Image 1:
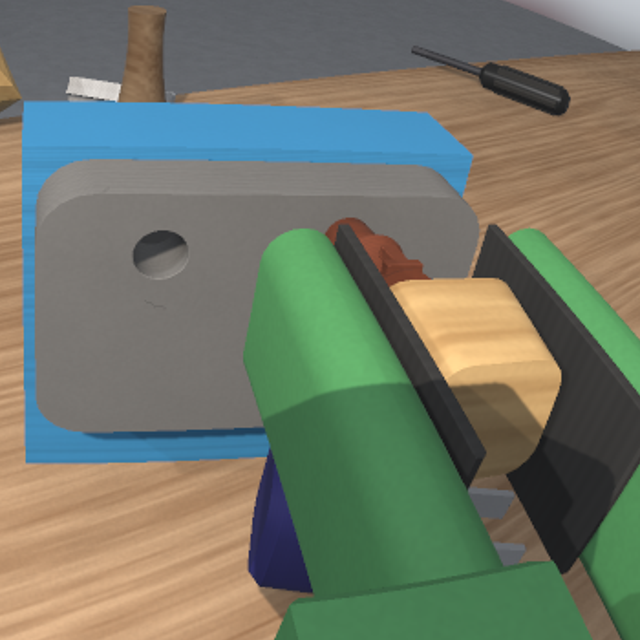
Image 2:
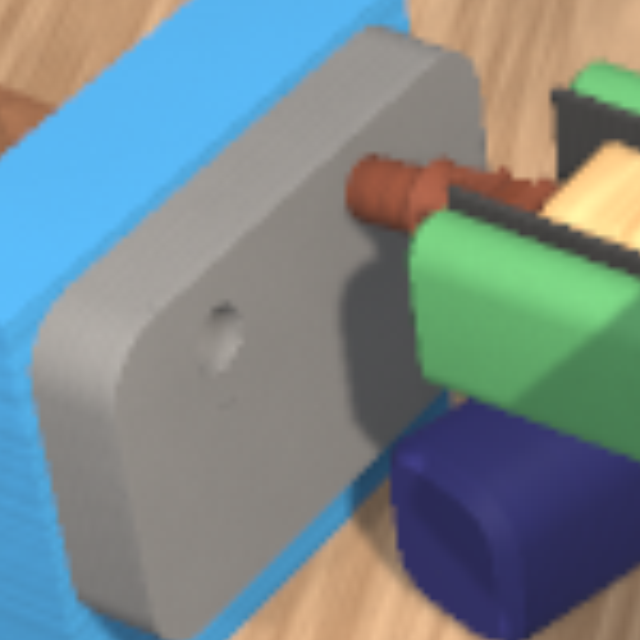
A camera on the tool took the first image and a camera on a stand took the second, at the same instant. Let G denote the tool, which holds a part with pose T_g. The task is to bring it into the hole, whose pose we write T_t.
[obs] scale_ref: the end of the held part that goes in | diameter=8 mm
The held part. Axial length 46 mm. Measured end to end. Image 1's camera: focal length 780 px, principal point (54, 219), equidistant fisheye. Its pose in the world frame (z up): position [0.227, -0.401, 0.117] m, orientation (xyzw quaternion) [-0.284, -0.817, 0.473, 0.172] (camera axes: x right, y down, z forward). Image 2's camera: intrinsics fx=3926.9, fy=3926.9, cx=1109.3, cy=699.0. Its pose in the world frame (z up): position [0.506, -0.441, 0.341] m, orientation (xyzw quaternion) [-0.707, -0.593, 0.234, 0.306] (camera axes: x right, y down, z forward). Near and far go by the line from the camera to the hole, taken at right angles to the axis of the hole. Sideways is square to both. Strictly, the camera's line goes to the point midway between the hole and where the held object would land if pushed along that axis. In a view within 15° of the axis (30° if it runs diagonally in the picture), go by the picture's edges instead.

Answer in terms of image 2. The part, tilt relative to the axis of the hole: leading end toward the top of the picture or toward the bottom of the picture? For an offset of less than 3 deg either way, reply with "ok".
down

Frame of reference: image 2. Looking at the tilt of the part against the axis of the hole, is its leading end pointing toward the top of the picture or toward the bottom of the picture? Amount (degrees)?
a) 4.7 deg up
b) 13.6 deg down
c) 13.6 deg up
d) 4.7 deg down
d

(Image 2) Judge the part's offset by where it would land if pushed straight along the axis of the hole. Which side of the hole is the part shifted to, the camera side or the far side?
The far side, 17.8 mm.

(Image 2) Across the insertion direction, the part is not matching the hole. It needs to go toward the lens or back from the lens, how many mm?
Toward the lens, 17.8 mm.

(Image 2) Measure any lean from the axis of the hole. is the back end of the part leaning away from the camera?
no

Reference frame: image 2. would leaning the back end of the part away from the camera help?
yes

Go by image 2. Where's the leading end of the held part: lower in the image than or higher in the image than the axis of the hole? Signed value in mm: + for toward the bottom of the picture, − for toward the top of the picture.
-22.1
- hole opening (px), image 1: (160, 255)
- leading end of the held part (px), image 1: (345, 240)
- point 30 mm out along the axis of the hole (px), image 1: (194, 393)
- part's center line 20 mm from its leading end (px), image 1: (397, 305)
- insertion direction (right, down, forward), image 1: [-0.02, -0.49, 0.87]
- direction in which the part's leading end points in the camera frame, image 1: [-0.02, -0.39, 0.92]
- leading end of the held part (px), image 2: (365, 187)
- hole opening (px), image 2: (218, 340)
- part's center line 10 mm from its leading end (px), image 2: (436, 205)
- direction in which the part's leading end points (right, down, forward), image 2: [-0.89, -0.26, 0.38]
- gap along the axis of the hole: 0.6 mm
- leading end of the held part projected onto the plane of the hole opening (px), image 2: (361, 186)
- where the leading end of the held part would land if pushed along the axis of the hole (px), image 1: (344, 238)

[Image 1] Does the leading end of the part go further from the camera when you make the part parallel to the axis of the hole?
no

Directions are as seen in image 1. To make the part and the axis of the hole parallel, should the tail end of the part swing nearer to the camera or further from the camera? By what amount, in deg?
5.6 deg further
